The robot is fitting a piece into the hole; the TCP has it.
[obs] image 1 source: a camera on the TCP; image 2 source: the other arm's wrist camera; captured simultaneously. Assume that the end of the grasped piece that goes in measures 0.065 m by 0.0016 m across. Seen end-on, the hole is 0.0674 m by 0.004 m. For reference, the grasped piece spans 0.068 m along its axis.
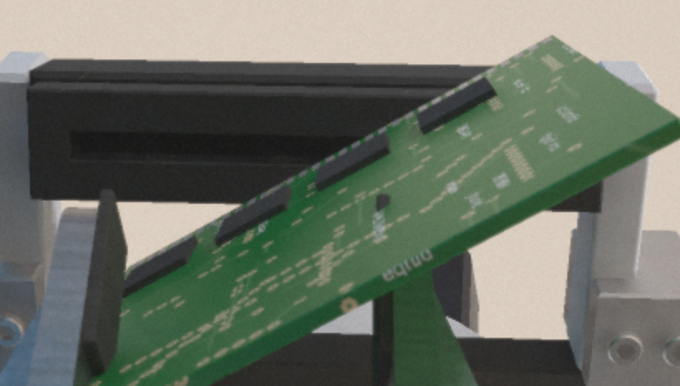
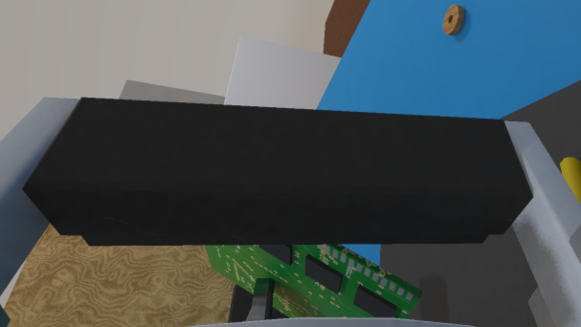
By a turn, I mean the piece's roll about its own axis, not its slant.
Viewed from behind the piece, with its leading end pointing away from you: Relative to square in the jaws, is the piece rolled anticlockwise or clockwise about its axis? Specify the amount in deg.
anticlockwise, 30.4 degrees
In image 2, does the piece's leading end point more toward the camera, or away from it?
toward
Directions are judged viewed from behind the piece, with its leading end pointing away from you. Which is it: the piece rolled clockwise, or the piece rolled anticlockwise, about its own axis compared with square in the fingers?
anticlockwise
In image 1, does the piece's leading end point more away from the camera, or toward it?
away
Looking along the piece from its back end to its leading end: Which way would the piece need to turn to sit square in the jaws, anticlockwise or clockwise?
clockwise
